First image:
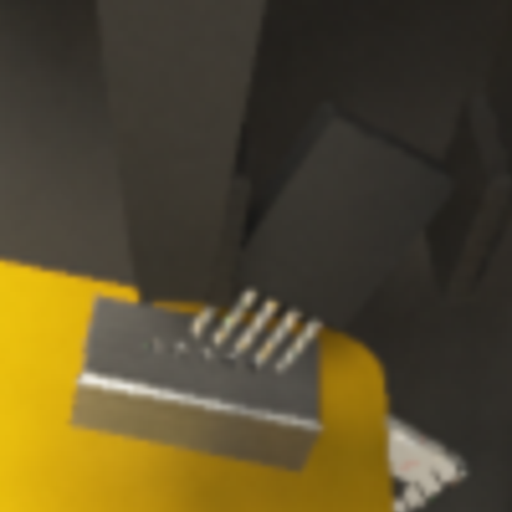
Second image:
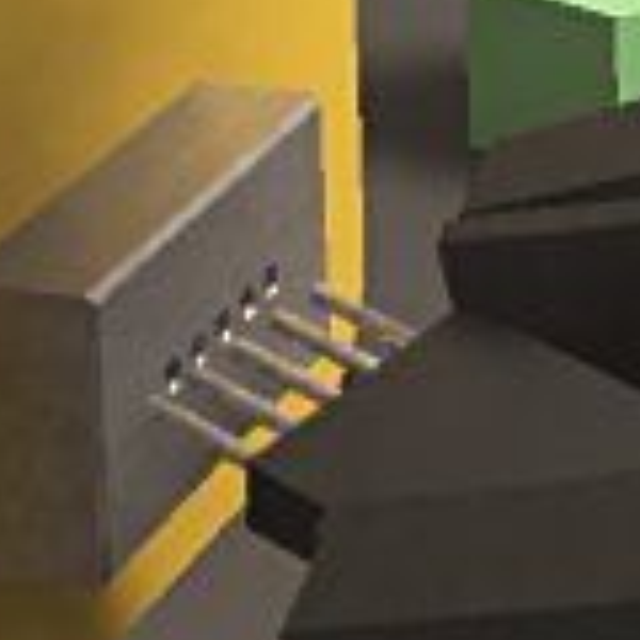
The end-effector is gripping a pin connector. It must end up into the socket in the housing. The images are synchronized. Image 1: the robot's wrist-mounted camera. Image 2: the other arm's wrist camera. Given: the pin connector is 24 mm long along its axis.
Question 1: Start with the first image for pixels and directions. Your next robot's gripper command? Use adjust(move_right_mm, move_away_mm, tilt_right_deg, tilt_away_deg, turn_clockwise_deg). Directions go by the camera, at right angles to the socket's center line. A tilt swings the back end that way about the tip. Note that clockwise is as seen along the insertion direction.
adjust(-2.9, 0.0, -16, -13, 9)
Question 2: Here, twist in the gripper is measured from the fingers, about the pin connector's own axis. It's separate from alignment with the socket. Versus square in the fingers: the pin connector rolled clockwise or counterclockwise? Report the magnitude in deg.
4° counterclockwise
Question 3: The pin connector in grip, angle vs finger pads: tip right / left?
left
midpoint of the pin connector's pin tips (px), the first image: (238, 350)
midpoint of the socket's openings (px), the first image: (204, 356)
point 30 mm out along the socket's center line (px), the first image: (293, 77)
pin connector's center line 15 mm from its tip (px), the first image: (330, 226)
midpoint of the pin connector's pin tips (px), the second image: (236, 348)
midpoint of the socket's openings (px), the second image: (223, 326)
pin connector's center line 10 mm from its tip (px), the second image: (409, 439)
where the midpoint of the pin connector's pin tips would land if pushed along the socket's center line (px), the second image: (194, 343)
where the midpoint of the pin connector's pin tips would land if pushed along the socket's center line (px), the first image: (233, 365)
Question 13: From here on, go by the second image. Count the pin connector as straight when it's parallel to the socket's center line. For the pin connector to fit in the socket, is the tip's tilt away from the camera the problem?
Yes
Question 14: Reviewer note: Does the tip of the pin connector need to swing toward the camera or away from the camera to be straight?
The tip needs to swing 12° toward the camera.
